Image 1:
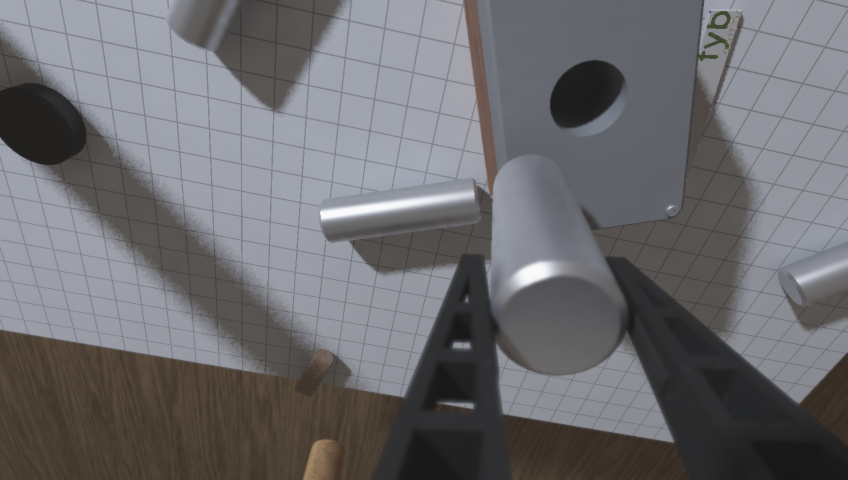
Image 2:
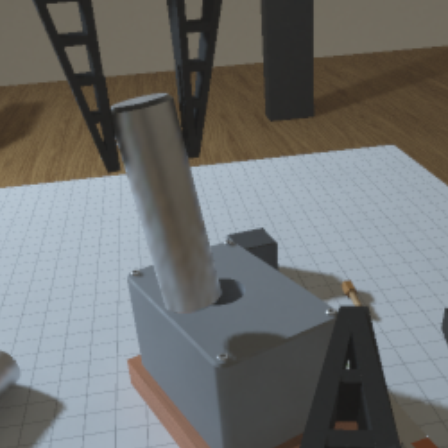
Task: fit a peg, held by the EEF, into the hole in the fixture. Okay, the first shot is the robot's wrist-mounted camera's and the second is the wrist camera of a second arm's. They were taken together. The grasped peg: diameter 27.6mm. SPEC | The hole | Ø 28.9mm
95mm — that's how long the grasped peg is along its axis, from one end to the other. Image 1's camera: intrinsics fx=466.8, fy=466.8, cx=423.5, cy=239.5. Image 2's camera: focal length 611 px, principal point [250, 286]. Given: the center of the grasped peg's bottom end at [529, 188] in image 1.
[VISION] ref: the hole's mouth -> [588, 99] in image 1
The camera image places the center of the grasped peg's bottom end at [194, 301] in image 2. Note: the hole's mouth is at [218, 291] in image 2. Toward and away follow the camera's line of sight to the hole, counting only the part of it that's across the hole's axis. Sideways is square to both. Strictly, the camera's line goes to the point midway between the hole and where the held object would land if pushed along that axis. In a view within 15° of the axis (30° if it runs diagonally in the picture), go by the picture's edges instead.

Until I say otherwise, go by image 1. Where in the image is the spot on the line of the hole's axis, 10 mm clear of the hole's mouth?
[595, 107]
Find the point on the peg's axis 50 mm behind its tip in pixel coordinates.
[539, 238]
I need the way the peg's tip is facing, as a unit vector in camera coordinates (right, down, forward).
[0.14, -0.39, 0.91]
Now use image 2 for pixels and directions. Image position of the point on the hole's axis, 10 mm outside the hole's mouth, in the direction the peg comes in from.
[217, 275]
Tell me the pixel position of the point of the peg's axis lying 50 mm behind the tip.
[167, 203]
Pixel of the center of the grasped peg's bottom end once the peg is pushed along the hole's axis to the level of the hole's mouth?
[197, 329]
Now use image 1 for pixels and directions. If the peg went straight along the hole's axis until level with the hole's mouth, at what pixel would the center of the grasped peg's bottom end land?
[523, 172]
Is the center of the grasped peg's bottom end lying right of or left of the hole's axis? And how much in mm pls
left, 35 mm
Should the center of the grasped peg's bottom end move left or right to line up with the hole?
right
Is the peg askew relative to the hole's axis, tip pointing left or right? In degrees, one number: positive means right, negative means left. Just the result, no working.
0
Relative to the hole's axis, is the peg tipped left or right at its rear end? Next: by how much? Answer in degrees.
0 degrees
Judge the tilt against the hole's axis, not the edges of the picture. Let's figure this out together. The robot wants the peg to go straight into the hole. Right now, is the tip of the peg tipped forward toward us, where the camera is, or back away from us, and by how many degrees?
Back away from us, 10 degrees.
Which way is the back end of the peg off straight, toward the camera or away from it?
Toward the camera, by 10°.
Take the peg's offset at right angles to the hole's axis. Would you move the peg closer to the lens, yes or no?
Yes
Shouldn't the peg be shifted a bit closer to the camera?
Yes
